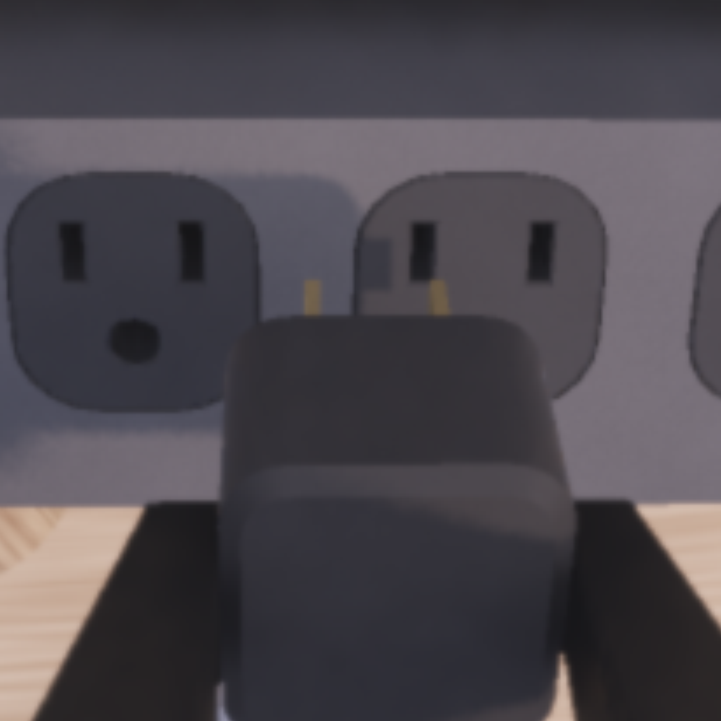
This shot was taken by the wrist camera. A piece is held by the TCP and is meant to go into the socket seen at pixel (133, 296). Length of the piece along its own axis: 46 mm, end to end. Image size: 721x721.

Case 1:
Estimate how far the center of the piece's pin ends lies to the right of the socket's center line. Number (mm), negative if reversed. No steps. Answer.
+25.4
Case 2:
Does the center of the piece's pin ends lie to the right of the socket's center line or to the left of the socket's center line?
right
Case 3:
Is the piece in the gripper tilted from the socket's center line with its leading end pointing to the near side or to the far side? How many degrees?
0°
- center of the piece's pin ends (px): (372, 348)
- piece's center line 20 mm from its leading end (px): (381, 457)
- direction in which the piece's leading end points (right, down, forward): [0.00, -0.46, 0.89]
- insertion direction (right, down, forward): [0.00, -0.46, 0.89]
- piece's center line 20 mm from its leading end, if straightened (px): (381, 457)
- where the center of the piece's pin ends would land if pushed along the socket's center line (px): (369, 306)
